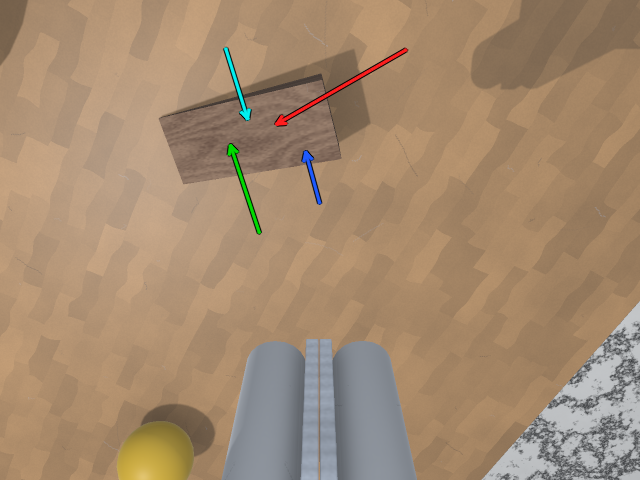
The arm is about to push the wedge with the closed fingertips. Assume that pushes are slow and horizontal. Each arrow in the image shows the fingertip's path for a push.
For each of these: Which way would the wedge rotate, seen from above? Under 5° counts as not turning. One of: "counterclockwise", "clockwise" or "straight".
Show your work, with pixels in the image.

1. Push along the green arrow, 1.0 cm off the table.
Center of mass: (270, 128)
Path: (259, 232) to (230, 145)
Looking along the push, its line passes 2.0 cm left of the center of mass.
Pushing on the left turns it clockwise.
Answer: clockwise
